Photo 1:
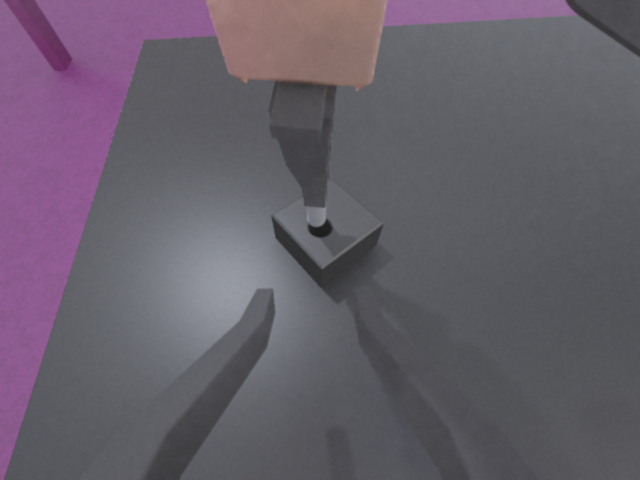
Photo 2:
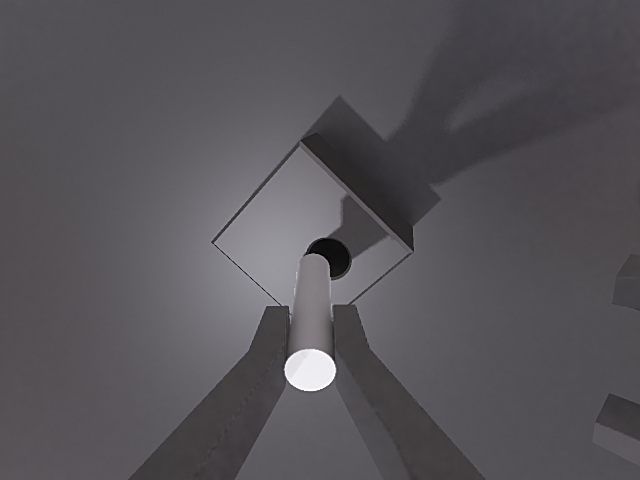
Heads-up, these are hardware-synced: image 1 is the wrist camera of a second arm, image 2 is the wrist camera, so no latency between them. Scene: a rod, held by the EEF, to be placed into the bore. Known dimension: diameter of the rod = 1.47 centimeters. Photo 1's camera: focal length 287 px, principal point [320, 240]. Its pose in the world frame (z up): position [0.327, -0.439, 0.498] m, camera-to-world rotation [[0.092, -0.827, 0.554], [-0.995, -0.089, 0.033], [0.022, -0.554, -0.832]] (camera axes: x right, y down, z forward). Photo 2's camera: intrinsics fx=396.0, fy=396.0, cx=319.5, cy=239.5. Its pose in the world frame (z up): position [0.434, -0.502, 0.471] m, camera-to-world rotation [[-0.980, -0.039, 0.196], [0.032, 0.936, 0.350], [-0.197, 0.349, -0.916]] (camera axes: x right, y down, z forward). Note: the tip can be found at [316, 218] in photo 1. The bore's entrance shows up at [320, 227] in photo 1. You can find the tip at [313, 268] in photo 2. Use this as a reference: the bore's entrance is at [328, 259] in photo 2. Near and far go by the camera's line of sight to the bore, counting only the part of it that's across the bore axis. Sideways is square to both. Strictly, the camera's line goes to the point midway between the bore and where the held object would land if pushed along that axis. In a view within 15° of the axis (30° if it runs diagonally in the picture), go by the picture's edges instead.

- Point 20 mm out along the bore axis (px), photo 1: [320, 211]
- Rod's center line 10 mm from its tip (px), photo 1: [316, 212]
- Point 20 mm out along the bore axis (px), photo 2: [319, 278]
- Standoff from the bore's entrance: 2.5 mm
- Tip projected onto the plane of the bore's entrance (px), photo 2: [314, 266]
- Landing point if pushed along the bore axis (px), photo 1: [316, 220]

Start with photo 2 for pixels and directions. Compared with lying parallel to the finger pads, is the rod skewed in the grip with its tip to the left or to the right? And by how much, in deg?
0 degrees

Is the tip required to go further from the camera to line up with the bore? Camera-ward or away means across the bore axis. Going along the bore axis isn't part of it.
No

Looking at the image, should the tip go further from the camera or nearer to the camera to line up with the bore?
Nearer

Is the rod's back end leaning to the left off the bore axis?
No

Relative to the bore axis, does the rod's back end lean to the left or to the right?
Right
